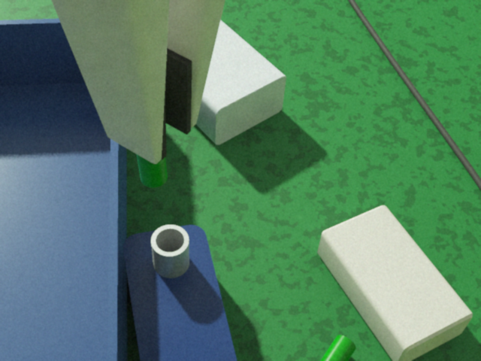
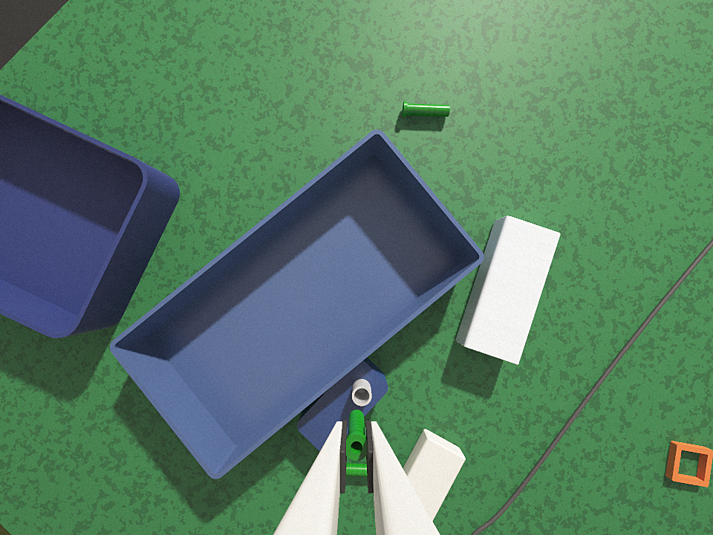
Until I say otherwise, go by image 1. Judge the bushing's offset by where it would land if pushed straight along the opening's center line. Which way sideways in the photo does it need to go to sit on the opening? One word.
right

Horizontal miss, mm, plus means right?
-3.1 mm

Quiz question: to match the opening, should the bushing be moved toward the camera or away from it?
Away from it

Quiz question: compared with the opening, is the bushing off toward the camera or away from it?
Toward it

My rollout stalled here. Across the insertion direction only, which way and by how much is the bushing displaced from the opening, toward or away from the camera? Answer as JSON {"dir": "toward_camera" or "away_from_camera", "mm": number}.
{"dir": "toward_camera", "mm": 1.2}
